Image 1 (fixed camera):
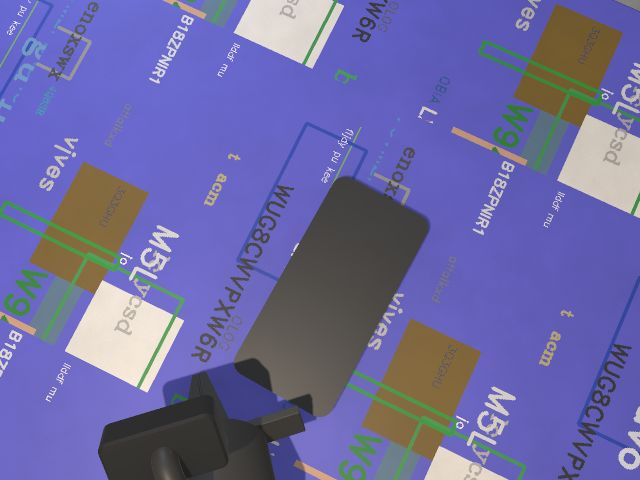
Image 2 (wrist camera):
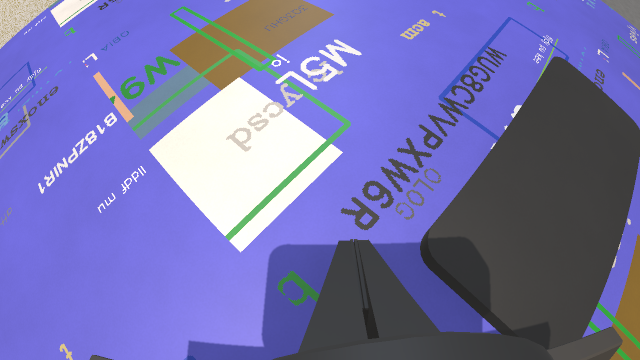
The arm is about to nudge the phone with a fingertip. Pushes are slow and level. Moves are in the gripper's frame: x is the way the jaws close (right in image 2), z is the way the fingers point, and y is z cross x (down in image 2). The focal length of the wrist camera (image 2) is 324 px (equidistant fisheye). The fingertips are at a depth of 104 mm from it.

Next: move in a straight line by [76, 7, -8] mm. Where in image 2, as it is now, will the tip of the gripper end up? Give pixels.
[550, 260]

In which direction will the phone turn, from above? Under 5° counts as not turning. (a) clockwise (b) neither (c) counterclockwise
c

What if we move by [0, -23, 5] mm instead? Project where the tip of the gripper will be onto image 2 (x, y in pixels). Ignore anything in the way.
[354, 178]
